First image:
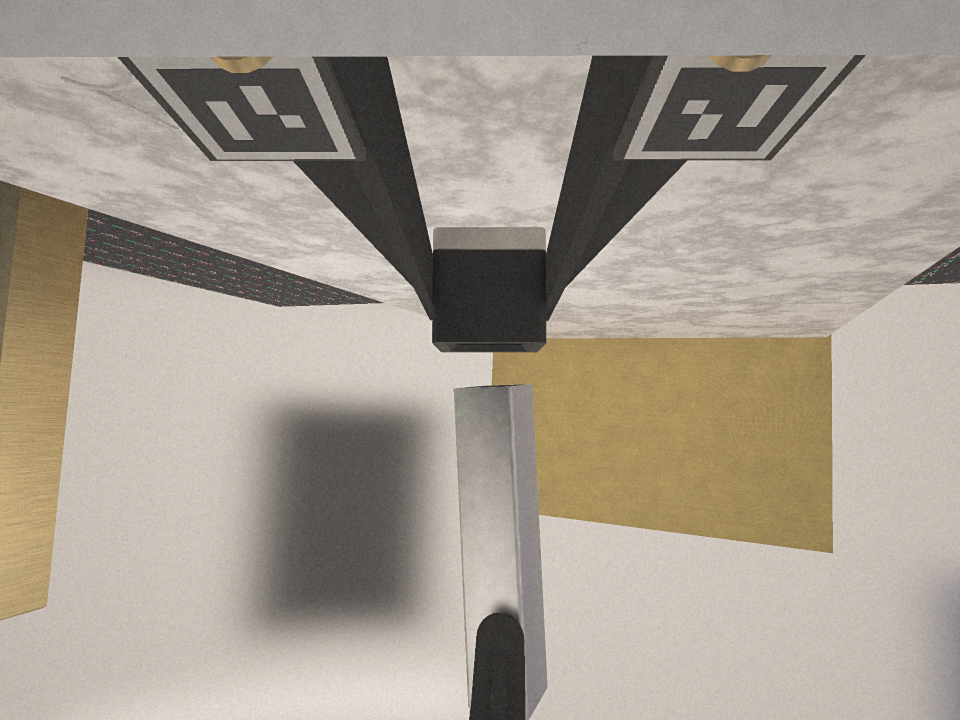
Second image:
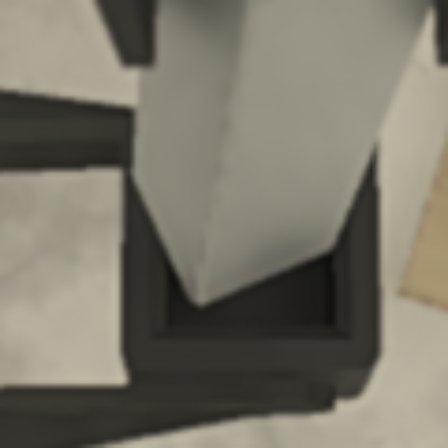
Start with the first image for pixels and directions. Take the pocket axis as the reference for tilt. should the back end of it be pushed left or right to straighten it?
left
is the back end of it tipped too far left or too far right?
right
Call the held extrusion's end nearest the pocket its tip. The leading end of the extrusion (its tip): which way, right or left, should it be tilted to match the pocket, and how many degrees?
Right, 3°
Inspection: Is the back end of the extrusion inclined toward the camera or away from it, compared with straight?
The back end is inclined 3° away from the camera.
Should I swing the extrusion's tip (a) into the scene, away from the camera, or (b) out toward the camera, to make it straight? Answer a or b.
a
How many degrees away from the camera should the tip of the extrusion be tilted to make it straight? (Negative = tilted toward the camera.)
3°
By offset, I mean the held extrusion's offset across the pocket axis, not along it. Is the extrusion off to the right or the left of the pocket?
It's off to the right.
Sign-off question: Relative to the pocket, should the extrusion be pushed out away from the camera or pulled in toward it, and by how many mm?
Out away from the camera, 2 mm
